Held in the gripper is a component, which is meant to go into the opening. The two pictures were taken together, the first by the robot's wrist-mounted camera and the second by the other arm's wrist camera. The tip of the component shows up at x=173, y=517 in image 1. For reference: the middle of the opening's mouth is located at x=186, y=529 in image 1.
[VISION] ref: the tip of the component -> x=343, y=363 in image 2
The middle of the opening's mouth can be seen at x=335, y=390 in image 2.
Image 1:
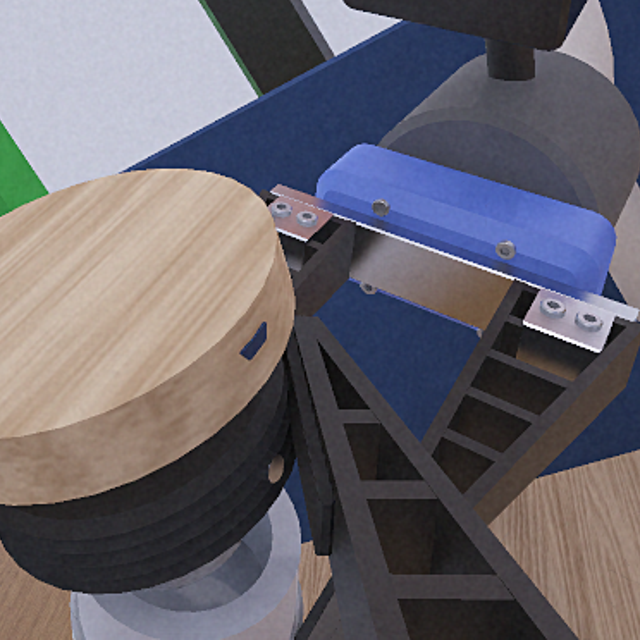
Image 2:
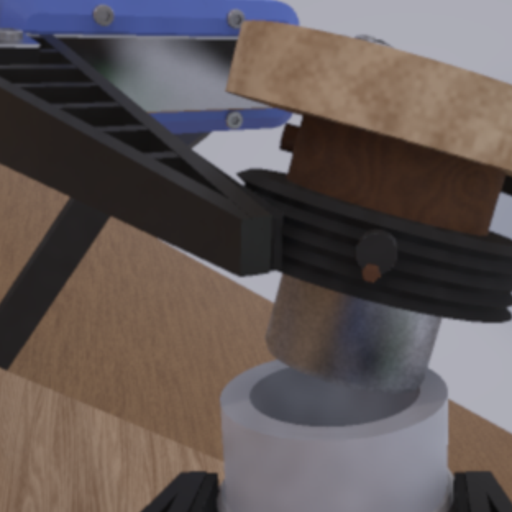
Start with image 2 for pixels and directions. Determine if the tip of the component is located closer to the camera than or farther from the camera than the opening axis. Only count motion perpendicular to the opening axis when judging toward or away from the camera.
farther
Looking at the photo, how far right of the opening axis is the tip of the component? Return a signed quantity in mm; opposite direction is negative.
1.4
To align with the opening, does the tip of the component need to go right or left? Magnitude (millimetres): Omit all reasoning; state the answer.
left, 1.4 mm
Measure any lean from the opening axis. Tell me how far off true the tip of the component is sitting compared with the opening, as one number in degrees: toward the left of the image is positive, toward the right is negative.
16°
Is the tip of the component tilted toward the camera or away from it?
toward
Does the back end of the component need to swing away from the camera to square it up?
No
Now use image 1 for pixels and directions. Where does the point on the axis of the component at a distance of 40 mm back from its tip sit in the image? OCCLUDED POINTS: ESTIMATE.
x=91, y=322
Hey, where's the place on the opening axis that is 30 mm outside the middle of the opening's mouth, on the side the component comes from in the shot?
x=186, y=395
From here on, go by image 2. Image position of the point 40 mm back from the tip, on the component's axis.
x=409, y=128
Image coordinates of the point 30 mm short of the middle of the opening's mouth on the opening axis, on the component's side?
x=331, y=210
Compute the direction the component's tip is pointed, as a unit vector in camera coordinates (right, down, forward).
[-0.27, 0.95, 0.12]
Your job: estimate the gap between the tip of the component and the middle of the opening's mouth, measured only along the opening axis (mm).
4.0 mm
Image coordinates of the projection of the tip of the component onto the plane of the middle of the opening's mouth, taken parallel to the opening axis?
x=344, y=385
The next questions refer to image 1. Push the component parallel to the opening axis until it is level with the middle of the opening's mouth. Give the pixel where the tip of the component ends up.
x=173, y=533
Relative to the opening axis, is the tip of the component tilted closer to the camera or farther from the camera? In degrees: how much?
closer, 4 degrees
